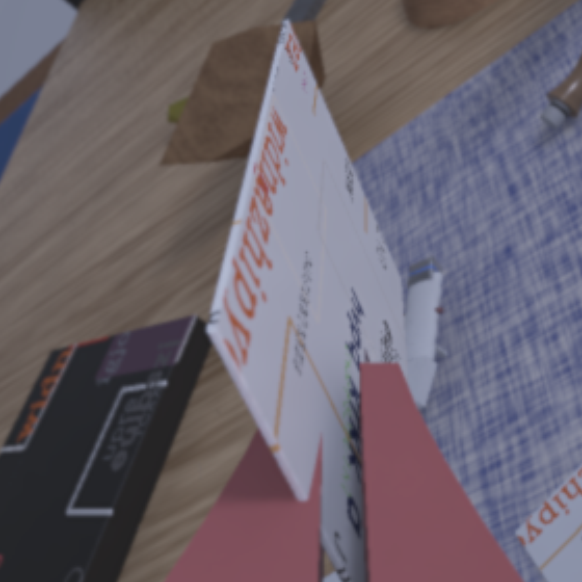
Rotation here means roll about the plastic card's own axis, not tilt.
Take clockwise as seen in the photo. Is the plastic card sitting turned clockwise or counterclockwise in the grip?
Counterclockwise
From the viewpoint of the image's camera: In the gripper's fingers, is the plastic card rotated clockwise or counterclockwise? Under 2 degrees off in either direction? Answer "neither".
Counterclockwise
